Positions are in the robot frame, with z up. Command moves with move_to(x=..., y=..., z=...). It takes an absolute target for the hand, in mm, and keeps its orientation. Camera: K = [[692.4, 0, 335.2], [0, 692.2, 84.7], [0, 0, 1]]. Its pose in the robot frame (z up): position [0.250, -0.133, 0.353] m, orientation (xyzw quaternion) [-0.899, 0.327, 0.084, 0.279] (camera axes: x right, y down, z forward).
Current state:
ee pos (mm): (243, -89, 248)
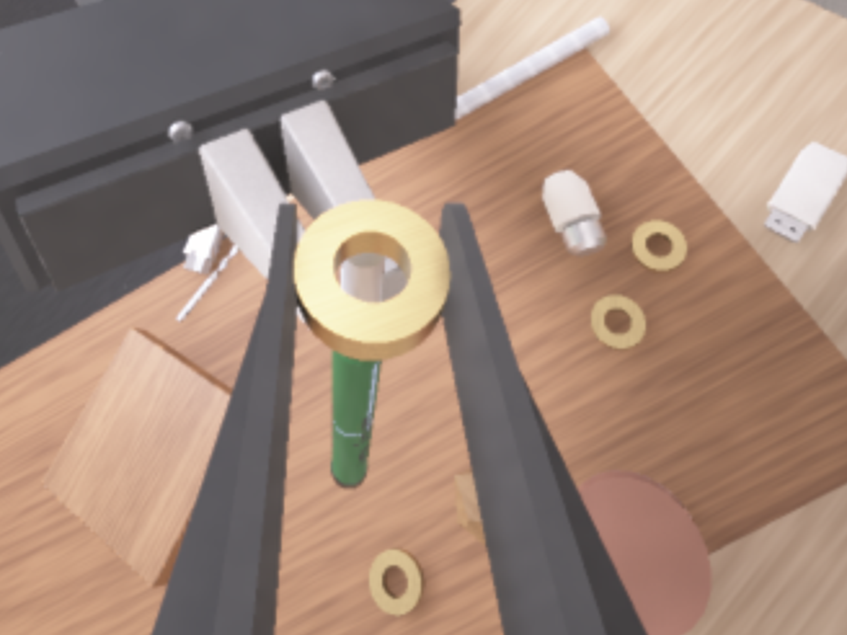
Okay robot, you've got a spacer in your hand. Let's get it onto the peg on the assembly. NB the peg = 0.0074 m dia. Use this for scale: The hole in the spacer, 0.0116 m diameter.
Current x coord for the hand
243
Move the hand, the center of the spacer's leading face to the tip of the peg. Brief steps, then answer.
Now at (243, -89, 248)
Move by (2, 8, -5)
x: 243 + 2 = 245
y: -89 + 8 = -81
z: 248 - 5 = 243
=> move_to(x=245, y=-81, z=243)
